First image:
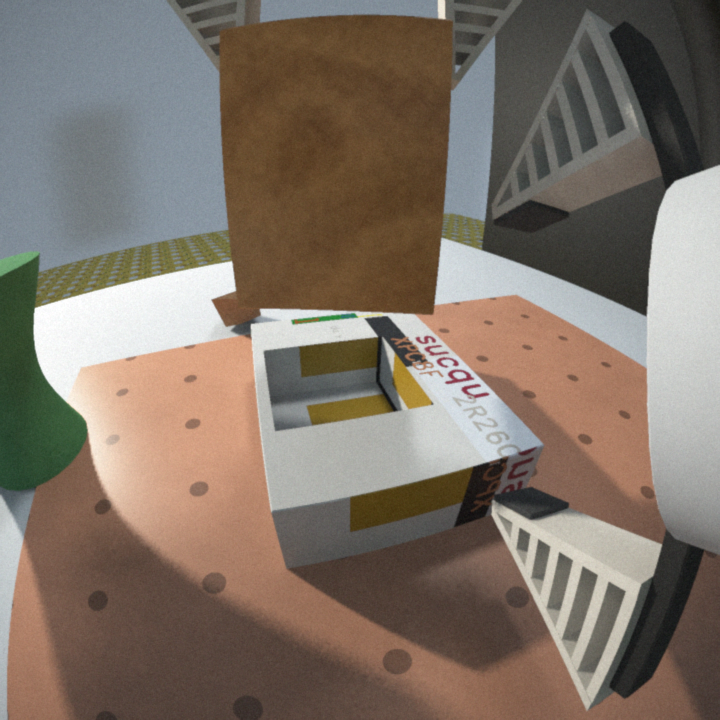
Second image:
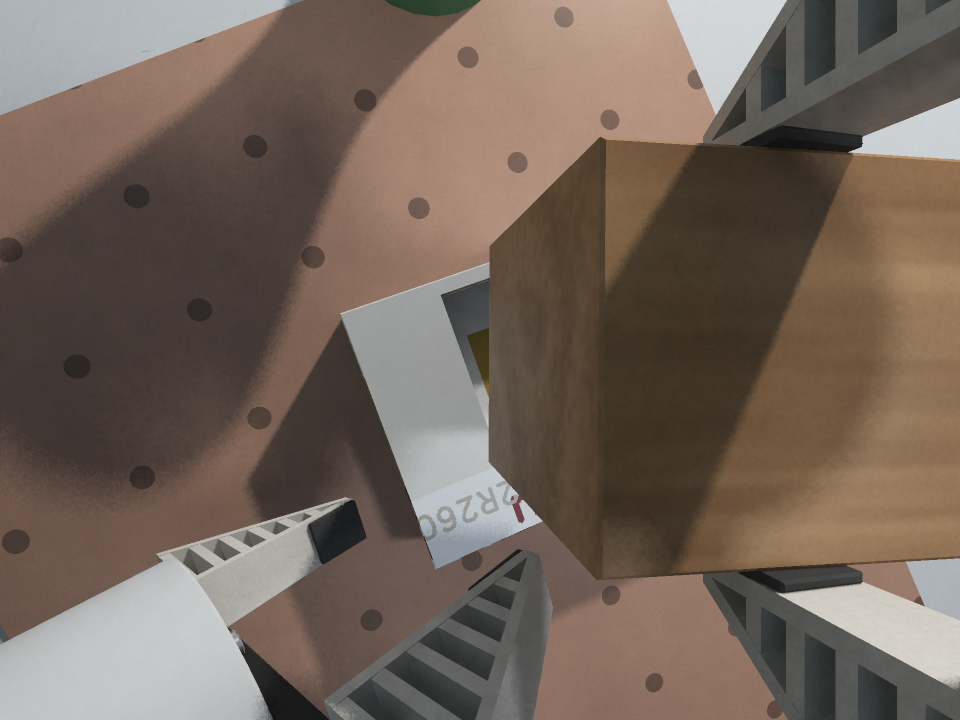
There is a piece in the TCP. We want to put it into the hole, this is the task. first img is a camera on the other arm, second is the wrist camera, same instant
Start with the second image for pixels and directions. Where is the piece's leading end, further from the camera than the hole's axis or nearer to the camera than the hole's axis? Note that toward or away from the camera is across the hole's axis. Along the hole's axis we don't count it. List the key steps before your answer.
The second image: leading end at [591, 354], hole at [547, 347]
The first image: leading end at [343, 277], hole at [338, 374]
Let g be the gap along the axis, d the offset away from the second image's camera, and s the offset downward in the second image
s ≈ 2.2 mm
In the second image it looks 12.2 mm out along the axis: 0.32 g + 0.95 d - 0.02 s = 12.2
In the first image it looks 35.0 mm out along the axis: 0.85 g + 0.53 d - 0.07 s = 35.0
Solving: g = 42.2 mm, d = -1.3 mm
Final answer: Nearer
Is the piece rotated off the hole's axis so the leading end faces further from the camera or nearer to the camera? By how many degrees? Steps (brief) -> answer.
Leading end at [591, 354]
50 mm back along its center line: [681, 357]
If it were straight, that would be at [694, 357]
The difference has a component of 12.0 px nearer to the camera
At about 4.64 px/mm, that's 12.0 / 4.64 = 2.6 mm
Its back end leans asin(2.6 / 50) = 3° that way, so its leading end points further from the camera
Final answer: 3° further
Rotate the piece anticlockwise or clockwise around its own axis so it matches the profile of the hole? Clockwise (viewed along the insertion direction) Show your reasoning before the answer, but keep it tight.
Across its leading end, its midline runs from [590, 458] to [592, 250]
Matched to the hole, that would run from [624, 451] to [557, 255]
So it's rolled about 20° clockwise
Final answer: Anticlockwise
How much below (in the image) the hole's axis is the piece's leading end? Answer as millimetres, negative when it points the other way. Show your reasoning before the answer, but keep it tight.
Leading end at [591, 354], hole at [547, 347]
Gap along the axis ≈ 42.7 mm
Pushed straight in, it lands at [542, 353]
Its miss has a component of 6.1 px toward the bottom of the picture
Scale that way ≈ 2.84 px/mm
Offset = 6.1 / 2.84 = 2.1 mm
Final answer: 2.1
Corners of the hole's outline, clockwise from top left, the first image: [263, 350], [382, 336], [434, 404], [274, 431]
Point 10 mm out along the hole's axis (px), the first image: [338, 353]
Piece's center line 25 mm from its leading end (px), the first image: [343, 208]
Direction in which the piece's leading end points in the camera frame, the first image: [-0.01, 0.84, 0.54]
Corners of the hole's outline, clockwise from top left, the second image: [440, 294], [594, 241], [645, 395], [498, 456]
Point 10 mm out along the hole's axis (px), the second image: [557, 347]
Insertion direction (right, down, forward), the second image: [-0.21, -0.02, 0.98]
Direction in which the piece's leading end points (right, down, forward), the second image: [-0.15, -0.02, 0.99]
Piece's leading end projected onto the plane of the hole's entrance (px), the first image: [343, 377]
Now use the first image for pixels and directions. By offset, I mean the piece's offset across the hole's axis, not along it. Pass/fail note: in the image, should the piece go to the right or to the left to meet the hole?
To the left
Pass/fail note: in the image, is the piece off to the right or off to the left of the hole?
Off to the right
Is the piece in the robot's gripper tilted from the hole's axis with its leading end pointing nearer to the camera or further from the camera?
Further
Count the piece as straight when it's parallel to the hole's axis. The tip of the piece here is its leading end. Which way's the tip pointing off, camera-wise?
Away from the camera.
